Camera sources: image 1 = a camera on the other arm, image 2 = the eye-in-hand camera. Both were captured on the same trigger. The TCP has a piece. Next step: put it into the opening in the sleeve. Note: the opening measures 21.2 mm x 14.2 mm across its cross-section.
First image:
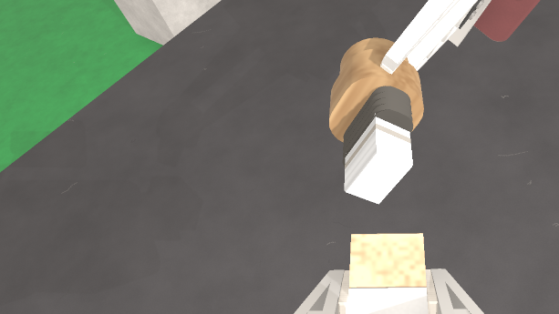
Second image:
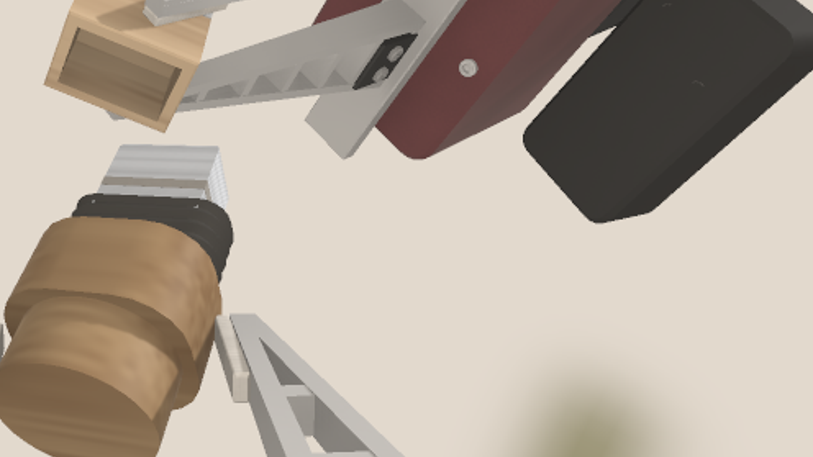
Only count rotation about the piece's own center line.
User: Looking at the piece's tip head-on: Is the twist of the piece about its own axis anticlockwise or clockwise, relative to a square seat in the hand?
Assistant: clockwise
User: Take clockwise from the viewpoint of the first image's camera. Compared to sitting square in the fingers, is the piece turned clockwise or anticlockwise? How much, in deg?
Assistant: clockwise, 13 deg
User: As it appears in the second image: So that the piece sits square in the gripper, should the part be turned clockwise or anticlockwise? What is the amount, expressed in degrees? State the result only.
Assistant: clockwise, 13 deg
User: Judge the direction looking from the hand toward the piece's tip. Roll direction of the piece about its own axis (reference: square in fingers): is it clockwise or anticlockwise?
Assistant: anticlockwise
